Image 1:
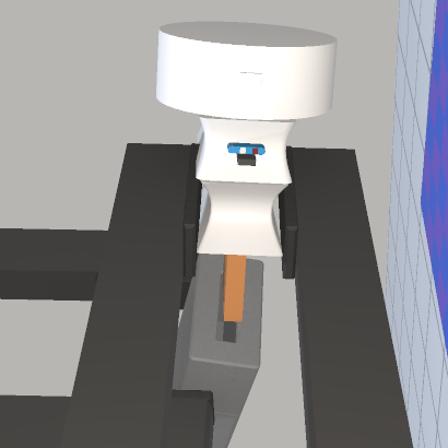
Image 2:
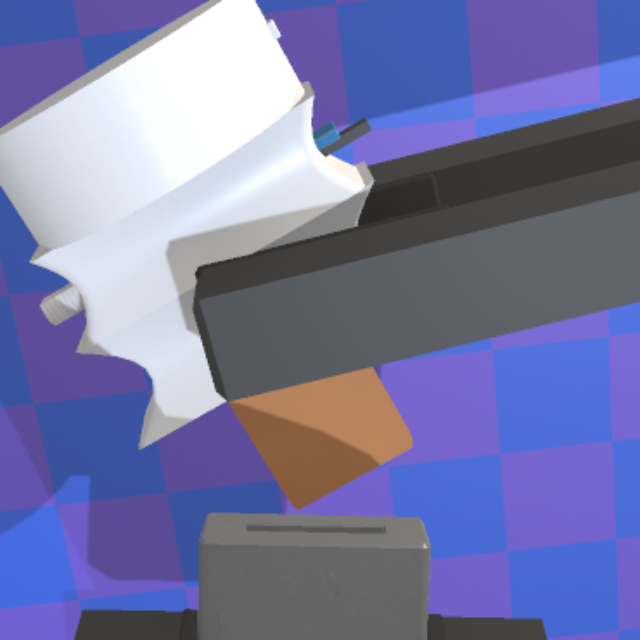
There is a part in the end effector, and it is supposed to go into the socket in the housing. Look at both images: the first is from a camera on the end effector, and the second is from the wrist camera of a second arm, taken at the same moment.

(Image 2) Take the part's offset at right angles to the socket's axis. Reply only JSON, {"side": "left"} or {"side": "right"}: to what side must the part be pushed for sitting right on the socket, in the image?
{"side": "left"}
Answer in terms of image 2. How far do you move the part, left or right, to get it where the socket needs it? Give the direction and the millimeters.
4.3 mm left
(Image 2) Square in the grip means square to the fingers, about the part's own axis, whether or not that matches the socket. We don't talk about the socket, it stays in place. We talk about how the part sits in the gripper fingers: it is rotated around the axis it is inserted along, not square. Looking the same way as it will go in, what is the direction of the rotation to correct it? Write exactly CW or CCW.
CW
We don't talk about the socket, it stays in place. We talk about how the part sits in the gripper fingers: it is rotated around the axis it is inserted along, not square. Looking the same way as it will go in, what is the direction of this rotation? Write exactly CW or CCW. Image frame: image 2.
CCW
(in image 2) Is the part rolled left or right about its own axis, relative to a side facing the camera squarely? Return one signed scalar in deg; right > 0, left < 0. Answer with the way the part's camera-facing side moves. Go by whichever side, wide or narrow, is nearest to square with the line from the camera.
-6
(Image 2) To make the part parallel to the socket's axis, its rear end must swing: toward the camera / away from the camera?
Away
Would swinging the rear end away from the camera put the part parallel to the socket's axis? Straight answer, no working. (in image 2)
Yes
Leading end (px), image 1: (231, 305)
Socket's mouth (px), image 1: (228, 306)
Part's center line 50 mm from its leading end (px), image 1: (248, 39)
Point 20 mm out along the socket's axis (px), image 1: (249, 242)
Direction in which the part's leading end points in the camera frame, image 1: [-0.07, 0.98, 0.21]
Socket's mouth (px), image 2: (314, 528)
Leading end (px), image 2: (354, 474)
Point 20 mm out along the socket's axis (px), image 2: (319, 353)
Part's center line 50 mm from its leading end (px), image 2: (116, 75)
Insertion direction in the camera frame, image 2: [-0.03, 0.97, 0.23]
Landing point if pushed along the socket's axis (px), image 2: (352, 529)
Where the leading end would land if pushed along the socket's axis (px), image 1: (225, 324)
